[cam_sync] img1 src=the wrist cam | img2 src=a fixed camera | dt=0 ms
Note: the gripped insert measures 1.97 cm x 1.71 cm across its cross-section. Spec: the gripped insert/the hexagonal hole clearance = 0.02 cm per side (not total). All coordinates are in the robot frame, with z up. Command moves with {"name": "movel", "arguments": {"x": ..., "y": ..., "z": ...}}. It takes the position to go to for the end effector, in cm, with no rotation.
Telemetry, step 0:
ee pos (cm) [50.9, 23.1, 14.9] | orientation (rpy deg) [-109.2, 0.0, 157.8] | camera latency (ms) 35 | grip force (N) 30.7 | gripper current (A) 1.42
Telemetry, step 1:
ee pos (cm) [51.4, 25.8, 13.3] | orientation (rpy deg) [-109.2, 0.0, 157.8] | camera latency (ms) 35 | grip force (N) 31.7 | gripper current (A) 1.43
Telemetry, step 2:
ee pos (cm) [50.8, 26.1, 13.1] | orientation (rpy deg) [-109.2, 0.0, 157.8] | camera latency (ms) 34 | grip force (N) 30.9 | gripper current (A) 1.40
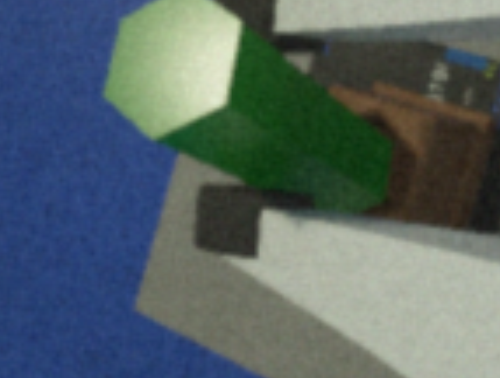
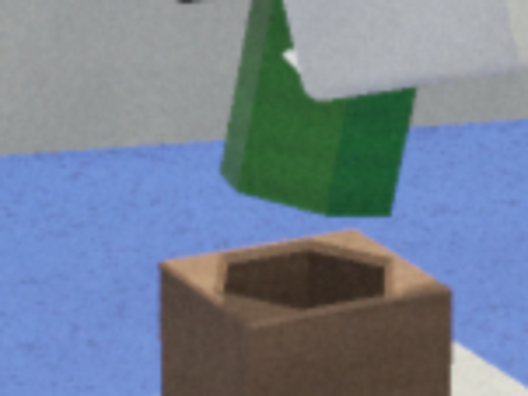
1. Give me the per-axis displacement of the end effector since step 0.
[-0.1, 3.0, -1.8]

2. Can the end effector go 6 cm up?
{"name": "movel", "arguments": {"x": 50.8, "y": 26.1, "z": 19.1}}
